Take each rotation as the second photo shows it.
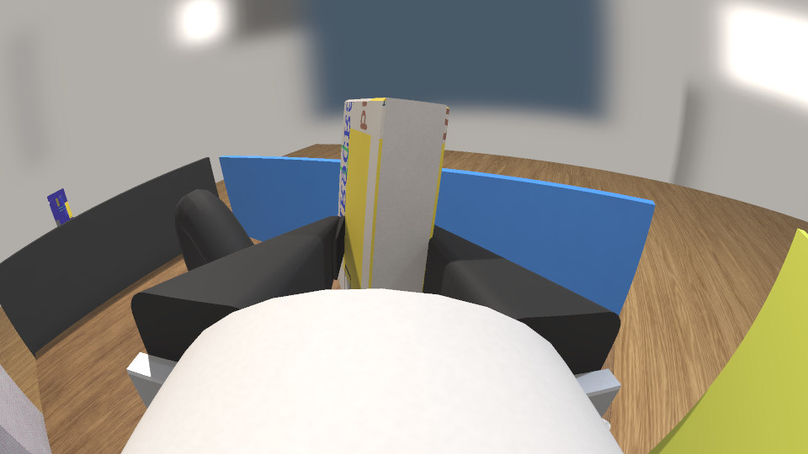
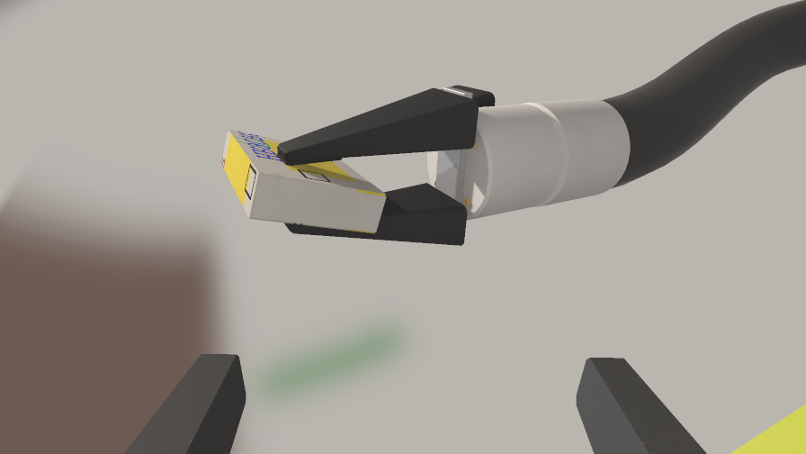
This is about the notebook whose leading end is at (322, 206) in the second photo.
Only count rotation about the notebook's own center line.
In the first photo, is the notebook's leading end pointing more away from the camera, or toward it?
away

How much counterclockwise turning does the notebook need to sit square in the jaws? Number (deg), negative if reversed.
17
